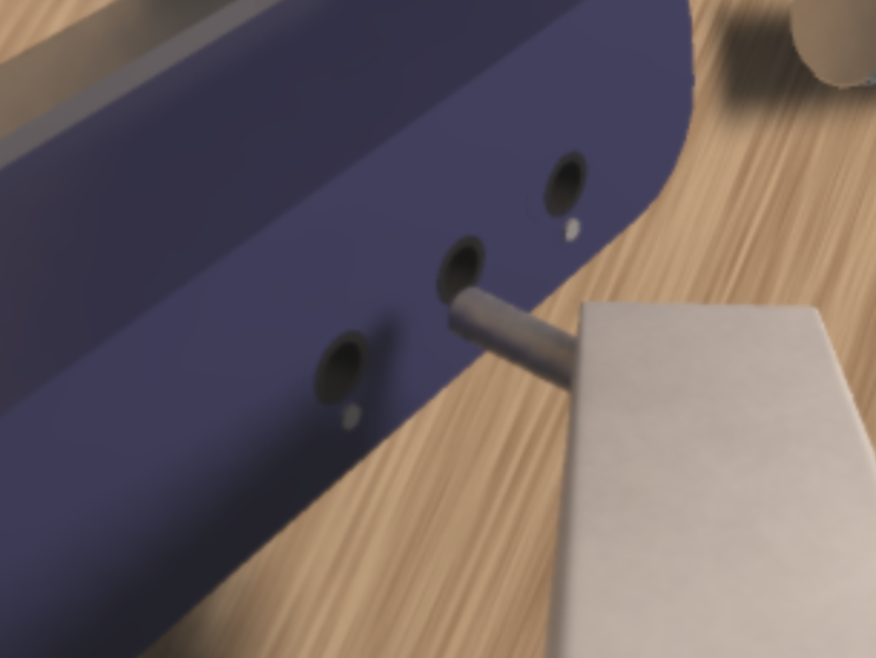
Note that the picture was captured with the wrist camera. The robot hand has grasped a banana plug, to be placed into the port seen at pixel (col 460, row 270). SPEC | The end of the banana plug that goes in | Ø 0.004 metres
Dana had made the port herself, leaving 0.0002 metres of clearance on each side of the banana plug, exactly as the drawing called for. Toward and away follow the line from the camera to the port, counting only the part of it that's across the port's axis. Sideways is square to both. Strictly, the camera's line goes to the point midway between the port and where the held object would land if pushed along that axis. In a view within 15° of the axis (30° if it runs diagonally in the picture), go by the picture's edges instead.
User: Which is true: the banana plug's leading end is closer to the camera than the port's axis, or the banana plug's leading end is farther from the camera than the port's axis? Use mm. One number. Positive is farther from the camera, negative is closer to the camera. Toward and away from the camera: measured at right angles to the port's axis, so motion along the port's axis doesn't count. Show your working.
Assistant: Tip at [459, 308], port at [460, 270]
Gap along the axis ≈ 7.1 mm
Pushed straight in, it lands at [394, 278]
Its miss has a component of 57.4 px closer to the camera
Scale that way ≈ 6.72 px/mm
Offset = 57.4 / 6.72 = 8.5 mm
Answer: -8.5
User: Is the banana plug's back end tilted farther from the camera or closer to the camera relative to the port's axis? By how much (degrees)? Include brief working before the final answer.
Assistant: If it were straight, the banana plug would be seen about 56° from end-on
It's seen about 55° from end-on
Its back end leans 56 - 55 = 1° closer to the camera, so its tip points farther from the camera
Answer: 1° closer
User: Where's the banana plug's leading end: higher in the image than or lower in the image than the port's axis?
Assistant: lower
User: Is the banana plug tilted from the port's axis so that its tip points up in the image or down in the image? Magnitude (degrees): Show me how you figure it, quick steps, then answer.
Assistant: Tip at [459, 308]
10 mm back along its center line: [553, 355]
If it were straight, that would be at [556, 352]
The difference has a component of 3.6 px down in the image
At about 13.29 px/mm, that's 3.6 / 13.29 = 0.3 mm
Its back end leans asin(0.3 / 10) = 2° that way, so its tip points up in the image
Answer: 2° up
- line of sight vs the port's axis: 56°
